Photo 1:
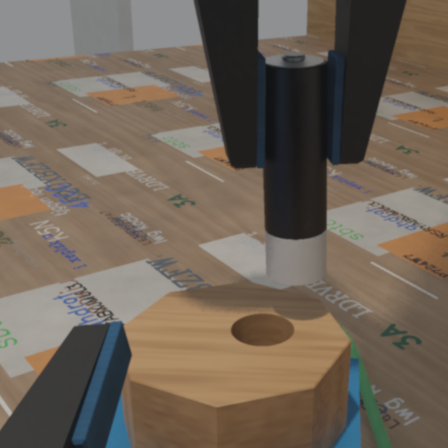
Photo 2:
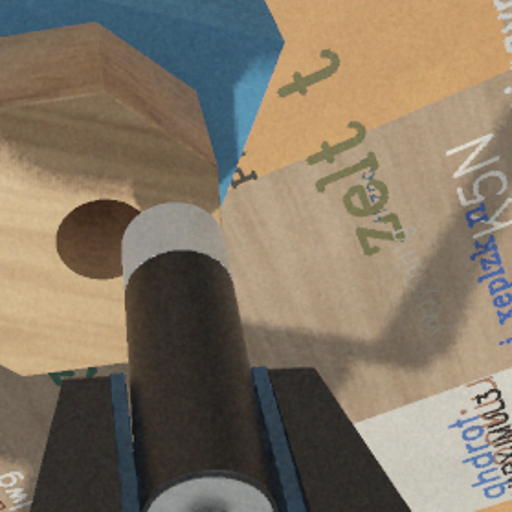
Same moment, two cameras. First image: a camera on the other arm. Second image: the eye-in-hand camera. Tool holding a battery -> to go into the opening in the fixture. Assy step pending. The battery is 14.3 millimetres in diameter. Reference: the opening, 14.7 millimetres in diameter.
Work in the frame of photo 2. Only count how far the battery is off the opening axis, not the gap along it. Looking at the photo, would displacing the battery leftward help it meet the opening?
Yes
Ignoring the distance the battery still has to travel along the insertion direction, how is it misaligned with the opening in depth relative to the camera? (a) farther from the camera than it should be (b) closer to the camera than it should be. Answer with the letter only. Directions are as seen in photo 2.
b
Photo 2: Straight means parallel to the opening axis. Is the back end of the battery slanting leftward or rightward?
It slants leftward.
